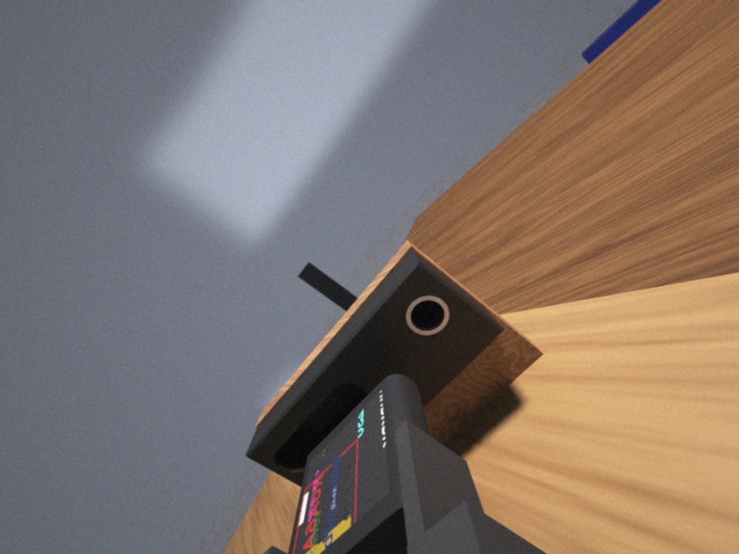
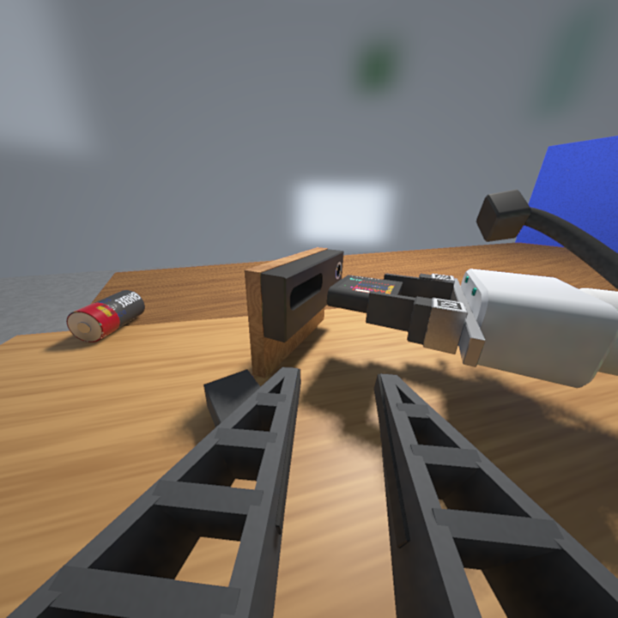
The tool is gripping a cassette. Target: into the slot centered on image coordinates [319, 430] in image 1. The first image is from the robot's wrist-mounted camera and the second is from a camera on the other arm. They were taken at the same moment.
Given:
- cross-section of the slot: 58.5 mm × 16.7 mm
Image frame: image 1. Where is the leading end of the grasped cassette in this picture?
[360, 427]

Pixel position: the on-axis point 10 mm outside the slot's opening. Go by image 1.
[316, 448]

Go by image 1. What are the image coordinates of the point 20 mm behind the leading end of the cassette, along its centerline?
[359, 474]

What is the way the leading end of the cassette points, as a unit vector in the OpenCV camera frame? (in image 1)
[-0.01, -0.32, 0.95]

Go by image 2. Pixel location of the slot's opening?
[308, 289]

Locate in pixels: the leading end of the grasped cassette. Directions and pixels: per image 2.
[339, 289]

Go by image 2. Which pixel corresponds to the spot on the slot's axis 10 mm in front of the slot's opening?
[320, 291]

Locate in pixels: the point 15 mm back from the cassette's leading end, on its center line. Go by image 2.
[356, 291]

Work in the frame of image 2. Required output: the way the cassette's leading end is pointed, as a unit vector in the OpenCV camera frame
[-0.90, -0.19, 0.38]

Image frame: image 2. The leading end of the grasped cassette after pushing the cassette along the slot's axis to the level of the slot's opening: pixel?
[320, 286]

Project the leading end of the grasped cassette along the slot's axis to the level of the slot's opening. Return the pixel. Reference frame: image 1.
[361, 398]

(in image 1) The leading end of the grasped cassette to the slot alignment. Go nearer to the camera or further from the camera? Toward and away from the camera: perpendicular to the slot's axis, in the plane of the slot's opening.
Further

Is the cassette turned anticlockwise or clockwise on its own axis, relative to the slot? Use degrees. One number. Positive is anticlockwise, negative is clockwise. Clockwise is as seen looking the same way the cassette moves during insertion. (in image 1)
-1

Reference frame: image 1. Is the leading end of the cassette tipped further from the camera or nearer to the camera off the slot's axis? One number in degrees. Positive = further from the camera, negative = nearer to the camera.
0

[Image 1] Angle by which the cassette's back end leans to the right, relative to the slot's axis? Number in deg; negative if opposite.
0

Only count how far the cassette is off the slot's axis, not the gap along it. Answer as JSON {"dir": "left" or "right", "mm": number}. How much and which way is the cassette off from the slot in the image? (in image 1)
{"dir": "right", "mm": 17}

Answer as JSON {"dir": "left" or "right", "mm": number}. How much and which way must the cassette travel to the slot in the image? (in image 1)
{"dir": "left", "mm": 17}
